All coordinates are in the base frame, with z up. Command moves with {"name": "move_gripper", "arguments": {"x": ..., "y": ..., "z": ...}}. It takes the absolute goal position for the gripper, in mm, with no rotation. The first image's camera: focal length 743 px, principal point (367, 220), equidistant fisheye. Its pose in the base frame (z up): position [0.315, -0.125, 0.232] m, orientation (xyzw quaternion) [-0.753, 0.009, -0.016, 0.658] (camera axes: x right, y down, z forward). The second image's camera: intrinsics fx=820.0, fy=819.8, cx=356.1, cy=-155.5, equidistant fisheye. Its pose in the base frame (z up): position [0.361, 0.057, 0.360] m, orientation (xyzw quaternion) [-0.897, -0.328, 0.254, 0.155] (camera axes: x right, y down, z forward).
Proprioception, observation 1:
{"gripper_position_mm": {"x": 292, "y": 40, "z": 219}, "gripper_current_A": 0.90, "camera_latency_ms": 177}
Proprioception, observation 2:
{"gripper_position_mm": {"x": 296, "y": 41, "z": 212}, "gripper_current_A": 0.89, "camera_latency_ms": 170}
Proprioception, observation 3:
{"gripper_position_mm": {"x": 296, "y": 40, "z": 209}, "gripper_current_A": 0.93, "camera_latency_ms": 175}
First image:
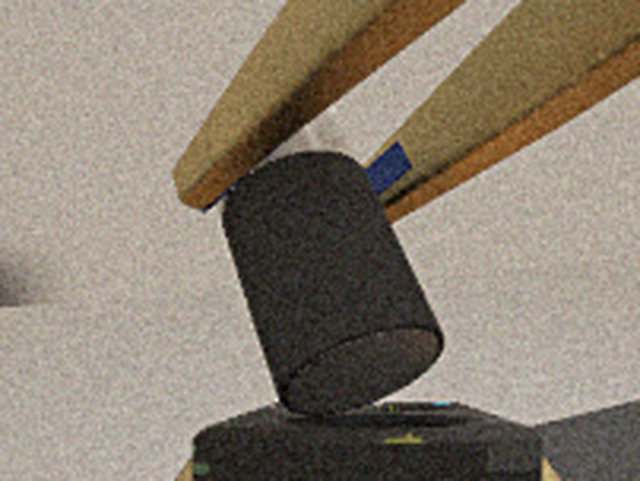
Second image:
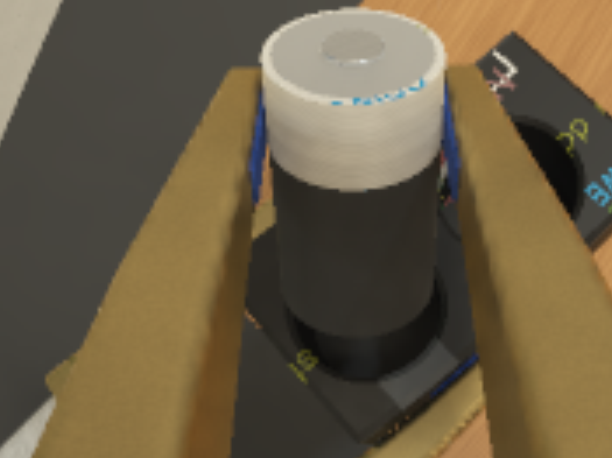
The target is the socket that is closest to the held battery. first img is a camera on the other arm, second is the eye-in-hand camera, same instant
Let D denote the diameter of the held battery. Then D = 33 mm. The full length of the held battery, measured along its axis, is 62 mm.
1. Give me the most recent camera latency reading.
175 ms
